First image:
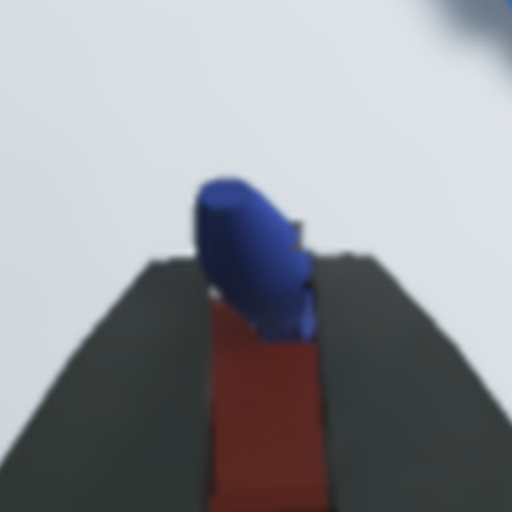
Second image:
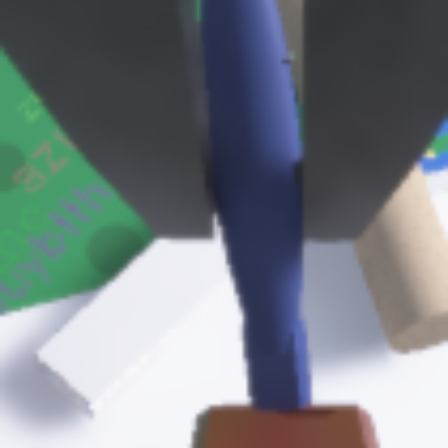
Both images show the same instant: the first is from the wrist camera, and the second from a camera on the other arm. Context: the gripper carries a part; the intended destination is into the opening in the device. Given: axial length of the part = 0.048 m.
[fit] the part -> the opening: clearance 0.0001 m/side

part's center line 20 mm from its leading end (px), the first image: (264, 285)
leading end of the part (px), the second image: (281, 407)

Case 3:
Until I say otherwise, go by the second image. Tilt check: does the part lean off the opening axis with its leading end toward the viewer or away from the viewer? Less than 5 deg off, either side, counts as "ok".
away

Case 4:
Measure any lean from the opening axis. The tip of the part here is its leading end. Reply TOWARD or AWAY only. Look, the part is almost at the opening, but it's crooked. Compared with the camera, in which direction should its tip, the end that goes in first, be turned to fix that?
TOWARD
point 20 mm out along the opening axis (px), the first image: (313, 252)
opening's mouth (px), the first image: (311, 331)
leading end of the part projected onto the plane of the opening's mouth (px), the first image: (285, 336)
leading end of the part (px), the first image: (285, 334)

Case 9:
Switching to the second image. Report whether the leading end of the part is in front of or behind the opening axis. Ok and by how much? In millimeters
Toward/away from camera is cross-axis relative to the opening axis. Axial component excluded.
0 mm
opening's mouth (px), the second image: (305, 412)
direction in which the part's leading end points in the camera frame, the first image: [0.09, 0.34, 0.94]
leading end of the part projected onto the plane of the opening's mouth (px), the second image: (281, 413)

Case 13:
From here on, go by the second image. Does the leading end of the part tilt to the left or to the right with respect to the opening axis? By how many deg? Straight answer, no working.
5.4 deg right

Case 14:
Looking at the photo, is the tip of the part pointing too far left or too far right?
It's pointing too far right.
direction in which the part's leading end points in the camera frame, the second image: [0.10, 0.91, 0.39]
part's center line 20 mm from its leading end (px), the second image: (261, 221)

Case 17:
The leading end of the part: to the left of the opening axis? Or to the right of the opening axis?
left
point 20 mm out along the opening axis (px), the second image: (306, 221)

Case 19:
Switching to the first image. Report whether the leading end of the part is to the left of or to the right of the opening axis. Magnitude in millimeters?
3 mm left

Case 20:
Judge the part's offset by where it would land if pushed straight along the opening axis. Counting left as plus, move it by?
-3 mm

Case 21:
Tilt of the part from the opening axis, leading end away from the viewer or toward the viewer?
away

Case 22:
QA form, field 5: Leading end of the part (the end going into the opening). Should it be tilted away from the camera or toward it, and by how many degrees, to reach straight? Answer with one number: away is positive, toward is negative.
-8.1°
